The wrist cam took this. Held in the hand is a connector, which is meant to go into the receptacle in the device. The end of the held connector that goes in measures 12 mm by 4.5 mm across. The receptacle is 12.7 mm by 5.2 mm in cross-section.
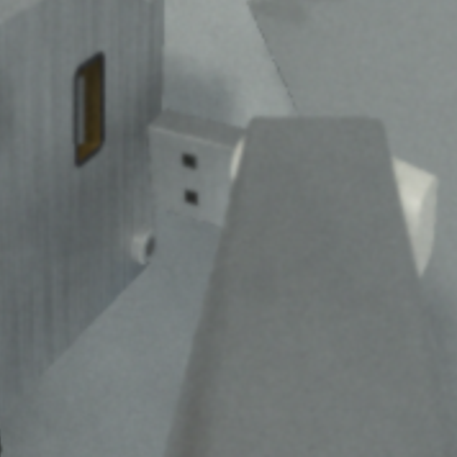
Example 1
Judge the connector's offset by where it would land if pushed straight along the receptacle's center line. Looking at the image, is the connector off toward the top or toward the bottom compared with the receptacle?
It's off toward the bottom of the image.
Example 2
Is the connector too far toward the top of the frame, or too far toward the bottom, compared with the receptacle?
Too far toward the bottom
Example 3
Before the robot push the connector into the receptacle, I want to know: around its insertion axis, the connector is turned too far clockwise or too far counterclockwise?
Too far counterclockwise
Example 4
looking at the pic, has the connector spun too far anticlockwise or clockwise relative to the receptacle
anticlockwise
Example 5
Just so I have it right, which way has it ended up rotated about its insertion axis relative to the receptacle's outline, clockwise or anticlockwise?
Anticlockwise
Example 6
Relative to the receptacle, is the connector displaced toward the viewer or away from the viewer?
Toward the viewer
